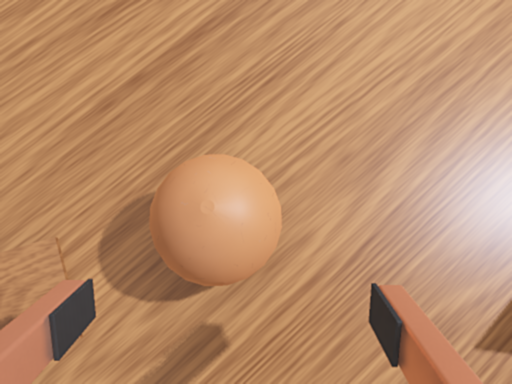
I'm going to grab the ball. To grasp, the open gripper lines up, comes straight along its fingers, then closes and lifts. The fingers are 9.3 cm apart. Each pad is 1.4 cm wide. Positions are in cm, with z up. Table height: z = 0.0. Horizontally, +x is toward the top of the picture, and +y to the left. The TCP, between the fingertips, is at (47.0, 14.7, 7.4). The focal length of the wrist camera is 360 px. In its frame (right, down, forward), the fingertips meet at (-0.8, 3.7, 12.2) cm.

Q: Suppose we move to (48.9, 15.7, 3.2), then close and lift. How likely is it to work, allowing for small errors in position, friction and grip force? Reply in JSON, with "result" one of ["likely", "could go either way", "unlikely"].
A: {"result": "likely"}

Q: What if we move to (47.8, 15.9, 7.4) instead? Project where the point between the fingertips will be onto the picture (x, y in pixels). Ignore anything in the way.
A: (195, 276)

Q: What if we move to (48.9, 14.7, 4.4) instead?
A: (237, 249)

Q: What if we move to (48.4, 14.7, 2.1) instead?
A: (240, 263)
